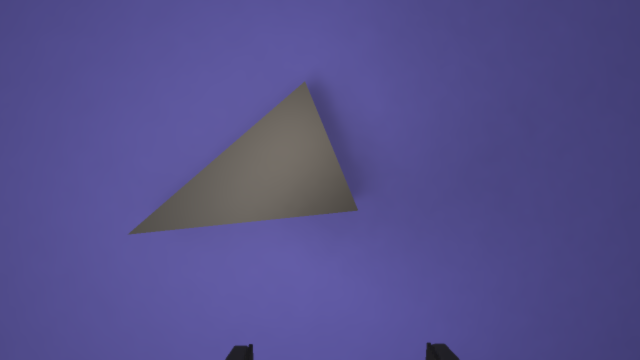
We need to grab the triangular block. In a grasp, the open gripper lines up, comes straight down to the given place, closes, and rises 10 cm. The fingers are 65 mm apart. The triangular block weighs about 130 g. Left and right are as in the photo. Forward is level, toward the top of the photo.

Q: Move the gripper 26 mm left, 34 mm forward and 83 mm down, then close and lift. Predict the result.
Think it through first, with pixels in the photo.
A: Open fingertips: [234, 213] and [340, 212]
Their height above the table: 15 mm
Way in: a finger hits the triangular block at [227, 209].
Answer: A finger hits the triangular block on the way in.

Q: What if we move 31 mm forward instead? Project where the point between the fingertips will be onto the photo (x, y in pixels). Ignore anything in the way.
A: [340, 279]
